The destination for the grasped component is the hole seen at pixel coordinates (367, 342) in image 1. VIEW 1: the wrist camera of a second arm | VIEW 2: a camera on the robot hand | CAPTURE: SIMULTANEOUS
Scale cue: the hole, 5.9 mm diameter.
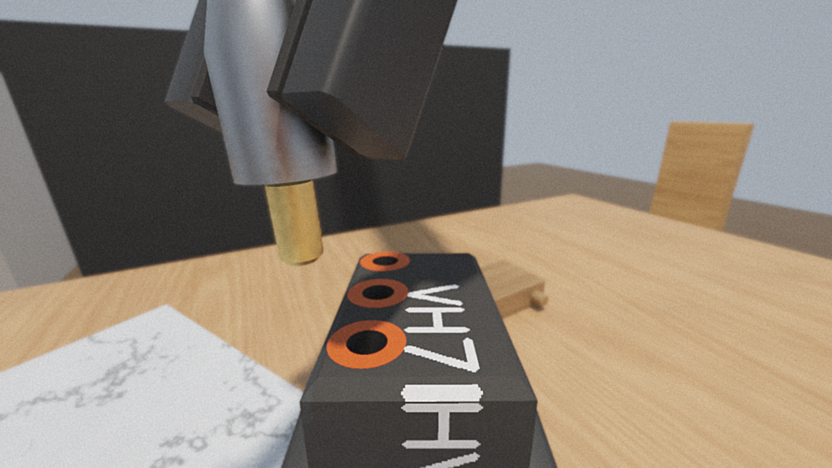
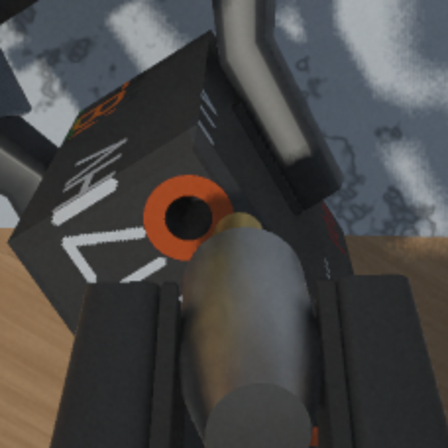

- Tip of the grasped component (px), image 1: [303, 260]
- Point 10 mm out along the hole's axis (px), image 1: [363, 278]
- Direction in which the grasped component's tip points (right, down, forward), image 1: [0.07, 0.95, 0.31]
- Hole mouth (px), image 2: [188, 218]
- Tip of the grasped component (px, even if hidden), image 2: [238, 233]
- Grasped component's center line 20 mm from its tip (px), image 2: [249, 341]
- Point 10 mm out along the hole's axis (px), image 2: [183, 259]
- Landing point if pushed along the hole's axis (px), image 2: [238, 183]
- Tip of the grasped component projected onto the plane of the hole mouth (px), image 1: [313, 344]

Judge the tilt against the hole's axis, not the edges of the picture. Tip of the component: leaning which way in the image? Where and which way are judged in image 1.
Right

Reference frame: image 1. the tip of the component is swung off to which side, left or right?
right

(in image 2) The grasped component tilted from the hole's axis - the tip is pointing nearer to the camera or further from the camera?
Further

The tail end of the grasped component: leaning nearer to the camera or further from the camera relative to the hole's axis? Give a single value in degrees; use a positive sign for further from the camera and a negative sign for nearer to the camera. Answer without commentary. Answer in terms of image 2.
-2

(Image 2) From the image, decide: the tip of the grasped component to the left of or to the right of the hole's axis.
Right

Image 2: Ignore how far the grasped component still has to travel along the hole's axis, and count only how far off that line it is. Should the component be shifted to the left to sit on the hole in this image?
Yes
